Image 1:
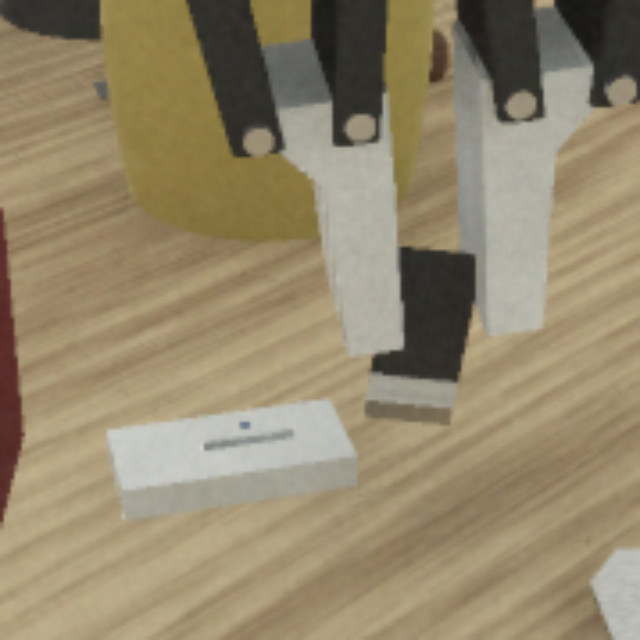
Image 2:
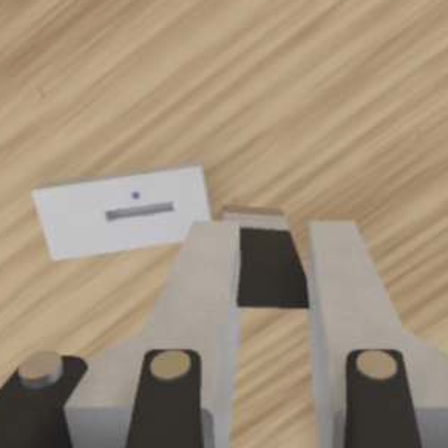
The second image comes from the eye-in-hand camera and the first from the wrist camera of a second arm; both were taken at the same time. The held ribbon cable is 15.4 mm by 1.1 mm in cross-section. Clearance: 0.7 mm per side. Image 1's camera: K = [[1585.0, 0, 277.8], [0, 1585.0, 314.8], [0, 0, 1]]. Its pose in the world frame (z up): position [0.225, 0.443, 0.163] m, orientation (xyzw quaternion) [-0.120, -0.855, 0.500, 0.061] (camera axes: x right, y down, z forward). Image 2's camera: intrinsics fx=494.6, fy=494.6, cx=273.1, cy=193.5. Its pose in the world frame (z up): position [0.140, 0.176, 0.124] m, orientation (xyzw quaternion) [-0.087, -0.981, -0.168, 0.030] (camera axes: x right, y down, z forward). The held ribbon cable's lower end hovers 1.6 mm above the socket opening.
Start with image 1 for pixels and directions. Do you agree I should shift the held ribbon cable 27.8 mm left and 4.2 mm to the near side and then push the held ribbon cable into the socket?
Not yet. Swing the held ribbon cable's tail end 6° left and 9° to the far side, pivoting on its tip. Turn it 16° counterclockwise, as seen from its tail end. Then make that move, and slide it straight in.
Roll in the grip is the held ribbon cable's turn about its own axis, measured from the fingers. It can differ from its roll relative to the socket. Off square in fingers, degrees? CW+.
+10°
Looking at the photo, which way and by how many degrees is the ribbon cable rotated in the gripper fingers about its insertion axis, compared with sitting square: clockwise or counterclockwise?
clockwise, 10°
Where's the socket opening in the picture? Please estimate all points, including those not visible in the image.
(250, 439)
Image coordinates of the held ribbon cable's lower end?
(406, 419)
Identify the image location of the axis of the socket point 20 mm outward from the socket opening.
(247, 341)
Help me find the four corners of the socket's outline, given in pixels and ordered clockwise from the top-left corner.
(202, 442), (294, 428), (297, 436), (205, 449)
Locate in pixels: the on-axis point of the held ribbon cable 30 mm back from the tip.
(430, 285)
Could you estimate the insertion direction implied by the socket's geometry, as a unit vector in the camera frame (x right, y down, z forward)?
[0.01, 0.87, 0.49]
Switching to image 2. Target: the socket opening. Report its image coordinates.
(139, 211)
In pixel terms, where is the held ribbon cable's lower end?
(252, 208)
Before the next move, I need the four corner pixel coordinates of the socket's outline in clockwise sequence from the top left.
(105, 211), (172, 201), (174, 211), (107, 221)
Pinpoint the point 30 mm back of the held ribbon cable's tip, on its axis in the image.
(271, 283)
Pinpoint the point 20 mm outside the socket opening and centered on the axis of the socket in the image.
(124, 245)
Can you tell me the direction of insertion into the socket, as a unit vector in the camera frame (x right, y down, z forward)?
[-0.09, -0.33, 0.94]
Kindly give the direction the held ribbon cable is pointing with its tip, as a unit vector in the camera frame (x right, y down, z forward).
[-0.17, -0.47, 0.87]
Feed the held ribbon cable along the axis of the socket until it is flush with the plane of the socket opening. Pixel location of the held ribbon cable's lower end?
(251, 206)
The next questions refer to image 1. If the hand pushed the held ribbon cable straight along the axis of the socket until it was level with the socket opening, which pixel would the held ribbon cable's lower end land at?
(406, 426)
